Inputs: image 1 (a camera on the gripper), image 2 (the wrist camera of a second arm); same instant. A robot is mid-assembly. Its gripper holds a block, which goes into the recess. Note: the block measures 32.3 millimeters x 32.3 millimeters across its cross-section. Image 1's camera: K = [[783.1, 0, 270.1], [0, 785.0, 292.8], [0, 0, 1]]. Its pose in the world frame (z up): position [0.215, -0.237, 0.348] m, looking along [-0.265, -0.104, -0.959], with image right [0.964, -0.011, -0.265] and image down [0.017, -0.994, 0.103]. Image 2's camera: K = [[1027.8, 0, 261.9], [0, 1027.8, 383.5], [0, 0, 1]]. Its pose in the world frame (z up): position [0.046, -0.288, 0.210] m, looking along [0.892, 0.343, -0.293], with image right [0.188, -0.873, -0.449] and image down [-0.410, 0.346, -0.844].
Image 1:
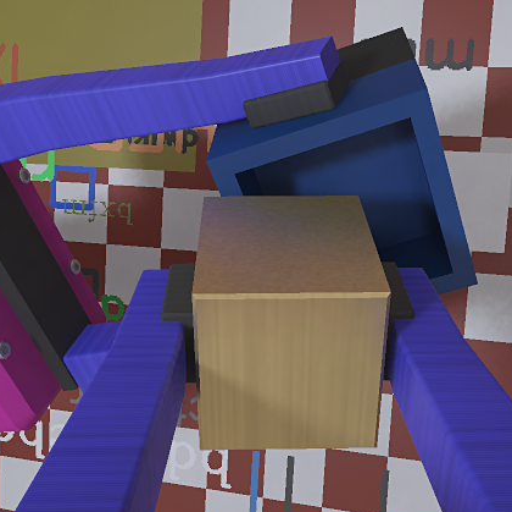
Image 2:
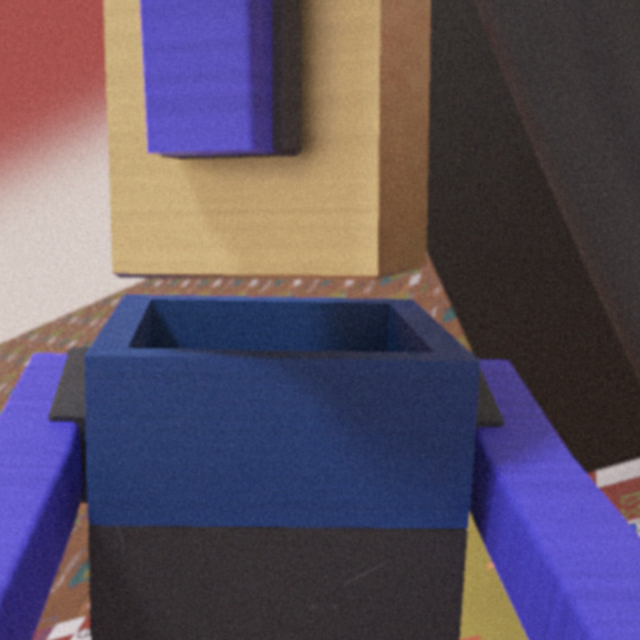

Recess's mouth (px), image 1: [347, 224]
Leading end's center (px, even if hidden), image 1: [280, 263]
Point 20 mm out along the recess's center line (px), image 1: [350, 269]
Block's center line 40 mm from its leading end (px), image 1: [289, 366]
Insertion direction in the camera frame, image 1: [0.05, -0.53, 0.85]
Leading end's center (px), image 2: [280, 273]
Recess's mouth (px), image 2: [275, 322]
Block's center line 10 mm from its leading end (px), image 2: [280, 194]
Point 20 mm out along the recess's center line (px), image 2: [278, 183]
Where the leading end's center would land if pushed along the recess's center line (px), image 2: [279, 344]
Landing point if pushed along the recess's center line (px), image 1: [281, 243]
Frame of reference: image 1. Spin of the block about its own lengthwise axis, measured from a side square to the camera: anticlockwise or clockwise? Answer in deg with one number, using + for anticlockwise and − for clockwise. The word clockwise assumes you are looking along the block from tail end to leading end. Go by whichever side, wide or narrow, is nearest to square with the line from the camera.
-5
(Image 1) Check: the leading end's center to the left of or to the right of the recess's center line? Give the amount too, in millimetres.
Left, 15 mm
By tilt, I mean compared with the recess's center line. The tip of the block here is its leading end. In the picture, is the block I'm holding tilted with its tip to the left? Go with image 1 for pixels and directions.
Yes
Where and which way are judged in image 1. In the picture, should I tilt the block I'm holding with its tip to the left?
No
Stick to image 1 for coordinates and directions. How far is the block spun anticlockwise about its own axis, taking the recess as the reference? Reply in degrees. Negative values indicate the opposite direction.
-20
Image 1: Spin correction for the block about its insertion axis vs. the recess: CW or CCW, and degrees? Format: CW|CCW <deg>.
CCW 20
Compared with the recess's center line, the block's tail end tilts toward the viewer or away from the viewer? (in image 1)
Toward
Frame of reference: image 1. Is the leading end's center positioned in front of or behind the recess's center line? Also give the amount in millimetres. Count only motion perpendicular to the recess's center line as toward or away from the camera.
Behind, 5 mm
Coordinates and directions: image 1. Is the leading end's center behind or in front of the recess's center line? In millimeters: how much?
Behind, 5 mm
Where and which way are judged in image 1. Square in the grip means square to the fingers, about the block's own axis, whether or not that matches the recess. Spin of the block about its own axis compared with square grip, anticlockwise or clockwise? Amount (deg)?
0°
